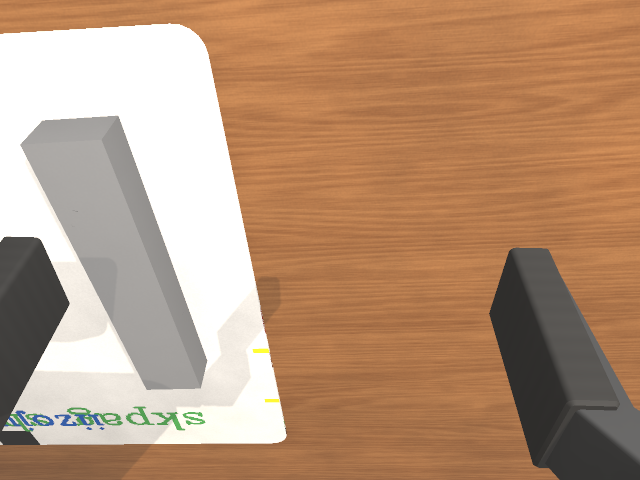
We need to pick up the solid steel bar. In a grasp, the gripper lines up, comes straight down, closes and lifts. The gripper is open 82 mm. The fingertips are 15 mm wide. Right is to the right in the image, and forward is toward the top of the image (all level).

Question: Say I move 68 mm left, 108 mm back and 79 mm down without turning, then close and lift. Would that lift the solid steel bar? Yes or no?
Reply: Yes

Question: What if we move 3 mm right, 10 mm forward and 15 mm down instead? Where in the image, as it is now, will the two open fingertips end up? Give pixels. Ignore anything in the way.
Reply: (87, 182) and (505, 190)

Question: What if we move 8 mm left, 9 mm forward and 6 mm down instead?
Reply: (11, 215) and (453, 224)
